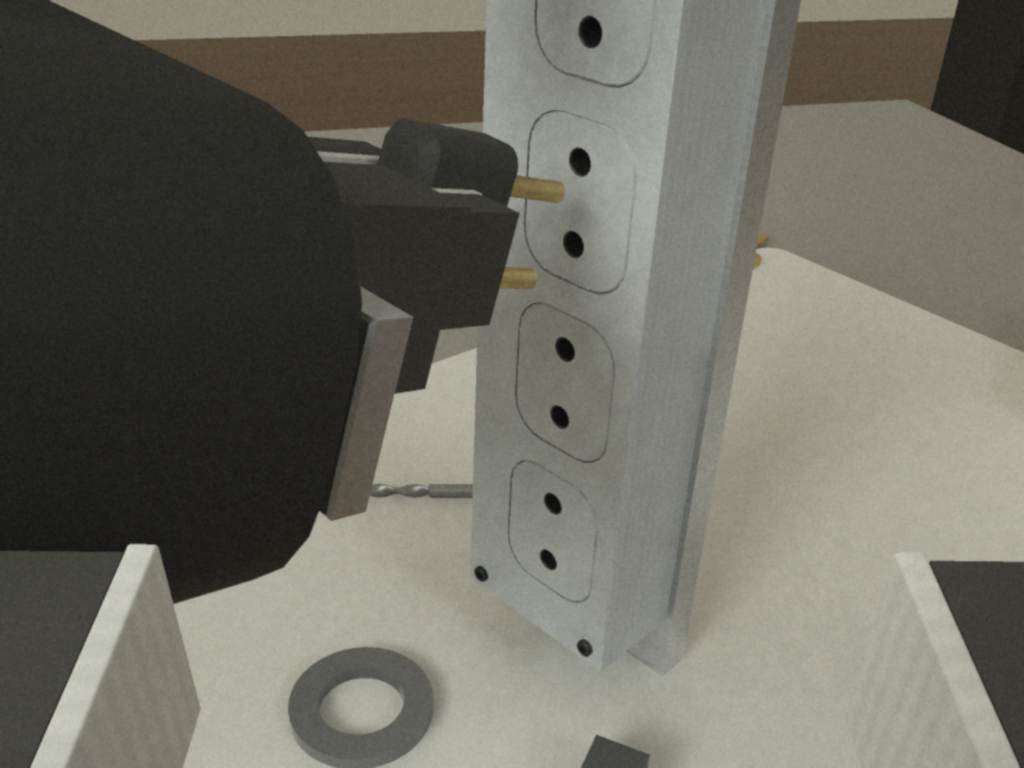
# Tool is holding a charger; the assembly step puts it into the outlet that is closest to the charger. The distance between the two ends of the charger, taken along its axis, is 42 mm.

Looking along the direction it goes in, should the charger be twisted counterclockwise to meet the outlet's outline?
Yes.

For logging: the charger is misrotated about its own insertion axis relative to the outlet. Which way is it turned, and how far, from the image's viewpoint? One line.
clockwise 2 degrees

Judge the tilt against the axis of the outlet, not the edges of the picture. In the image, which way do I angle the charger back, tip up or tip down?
Tip up

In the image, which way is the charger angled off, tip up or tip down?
Tip down

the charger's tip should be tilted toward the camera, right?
yes

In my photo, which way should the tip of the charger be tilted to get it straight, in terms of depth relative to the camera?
Toward the camera

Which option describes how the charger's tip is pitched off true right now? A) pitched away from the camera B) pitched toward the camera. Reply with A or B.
A

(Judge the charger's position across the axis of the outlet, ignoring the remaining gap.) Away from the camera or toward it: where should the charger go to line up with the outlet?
Away from it

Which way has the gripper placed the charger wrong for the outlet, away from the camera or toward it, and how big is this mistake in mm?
Toward the camera, 3.1 mm.

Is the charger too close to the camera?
Yes.

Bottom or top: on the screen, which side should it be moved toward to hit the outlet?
top
